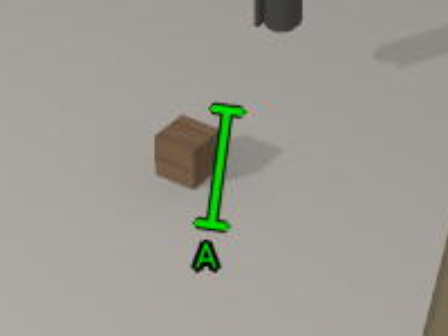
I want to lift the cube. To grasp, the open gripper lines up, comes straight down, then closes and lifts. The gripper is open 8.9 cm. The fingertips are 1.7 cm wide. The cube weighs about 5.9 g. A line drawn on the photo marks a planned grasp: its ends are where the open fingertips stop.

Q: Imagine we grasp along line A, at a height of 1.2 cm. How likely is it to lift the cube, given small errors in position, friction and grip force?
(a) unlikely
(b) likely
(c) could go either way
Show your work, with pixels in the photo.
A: Open fingertips: (211, 224) and (227, 110)
Way in: clear.
The fingers overlap it by 1.0 cm from their tips.
They meet a corner or a slope.
That's too steep for friction to hold.
Answer: a
